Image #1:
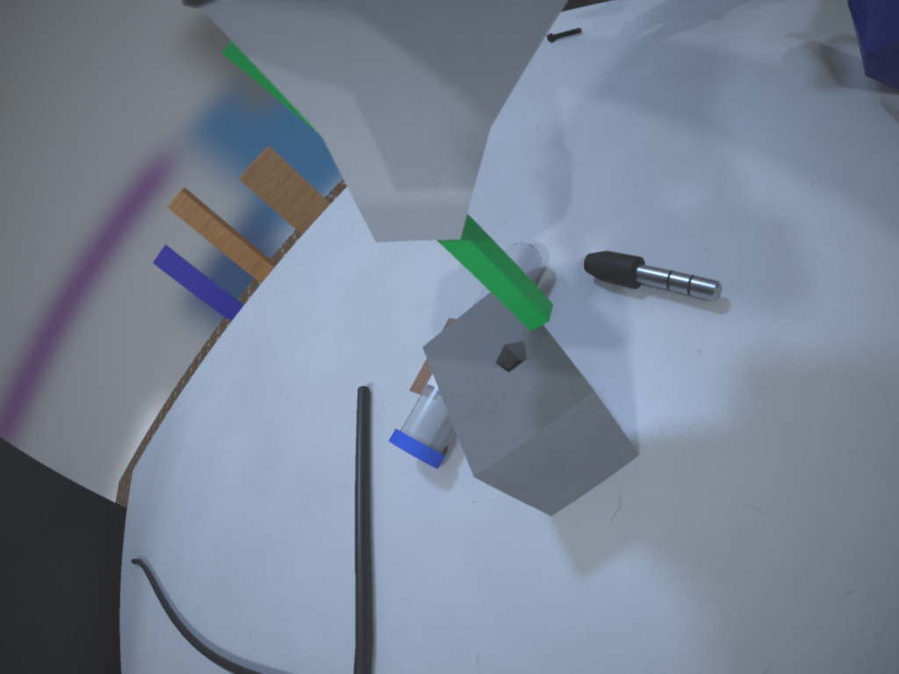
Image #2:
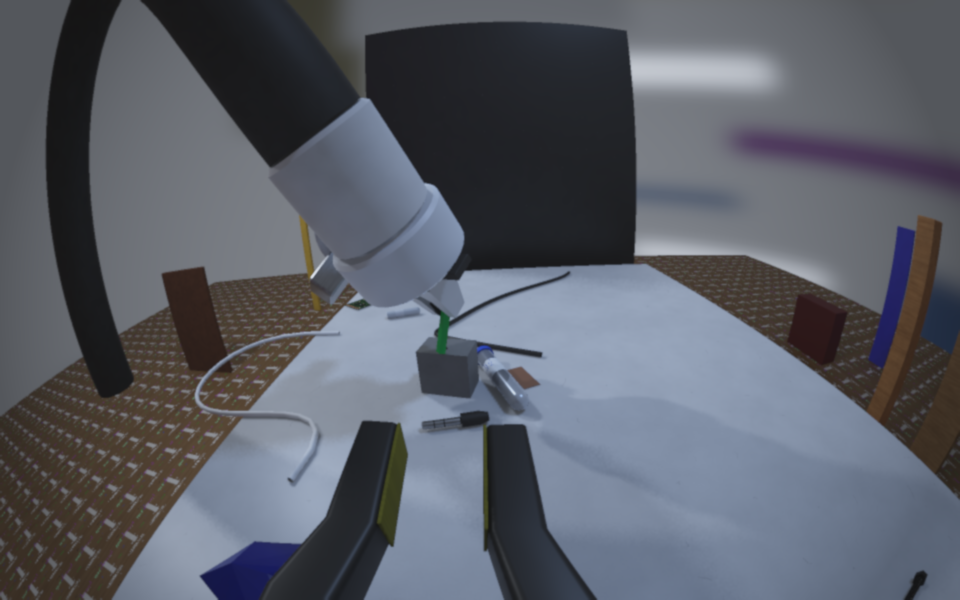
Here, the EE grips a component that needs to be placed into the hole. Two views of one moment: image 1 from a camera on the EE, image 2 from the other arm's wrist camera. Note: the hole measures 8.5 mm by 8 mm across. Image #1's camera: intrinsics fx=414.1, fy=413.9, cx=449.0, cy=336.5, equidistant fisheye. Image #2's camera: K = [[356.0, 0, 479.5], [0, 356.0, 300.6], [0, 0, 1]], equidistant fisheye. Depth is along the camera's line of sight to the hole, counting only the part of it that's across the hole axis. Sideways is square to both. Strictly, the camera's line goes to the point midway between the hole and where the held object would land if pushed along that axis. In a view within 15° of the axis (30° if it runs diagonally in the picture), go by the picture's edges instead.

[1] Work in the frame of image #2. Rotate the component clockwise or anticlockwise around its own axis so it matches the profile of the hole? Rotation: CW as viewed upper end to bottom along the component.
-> anticlockwise
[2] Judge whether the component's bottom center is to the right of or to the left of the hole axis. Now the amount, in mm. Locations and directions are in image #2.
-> 1.9 mm left
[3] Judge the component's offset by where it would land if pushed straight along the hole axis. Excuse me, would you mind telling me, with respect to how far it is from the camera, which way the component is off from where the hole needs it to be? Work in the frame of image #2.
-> Too near the camera
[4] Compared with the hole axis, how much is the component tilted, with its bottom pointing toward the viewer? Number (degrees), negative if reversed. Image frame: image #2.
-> 1
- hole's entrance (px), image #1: (511, 355)
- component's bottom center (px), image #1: (539, 316)
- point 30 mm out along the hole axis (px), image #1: (433, 274)
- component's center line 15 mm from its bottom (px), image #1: (497, 273)
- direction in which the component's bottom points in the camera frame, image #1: [0.69, 0.57, 0.45]
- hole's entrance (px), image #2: (443, 348)
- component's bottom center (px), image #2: (441, 351)
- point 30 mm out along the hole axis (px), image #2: (439, 315)
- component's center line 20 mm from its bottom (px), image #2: (444, 329)
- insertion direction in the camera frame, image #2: [0.05, 0.94, 0.33]
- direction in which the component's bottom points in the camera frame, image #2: [-0.15, 0.95, 0.29]
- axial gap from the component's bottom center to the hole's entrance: 2.3 mm
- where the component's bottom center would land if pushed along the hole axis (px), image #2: (441, 354)
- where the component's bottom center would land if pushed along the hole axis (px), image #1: (543, 322)
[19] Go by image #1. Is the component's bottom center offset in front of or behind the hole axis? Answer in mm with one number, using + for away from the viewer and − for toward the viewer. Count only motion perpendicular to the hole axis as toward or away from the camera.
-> 1.6
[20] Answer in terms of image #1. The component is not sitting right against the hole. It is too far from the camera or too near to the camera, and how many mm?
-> Too far from the camera, by 1.6 mm.
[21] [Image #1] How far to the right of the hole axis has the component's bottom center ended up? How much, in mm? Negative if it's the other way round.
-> 10.7
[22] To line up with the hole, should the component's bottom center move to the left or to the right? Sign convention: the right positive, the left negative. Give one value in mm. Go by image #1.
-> -10.7
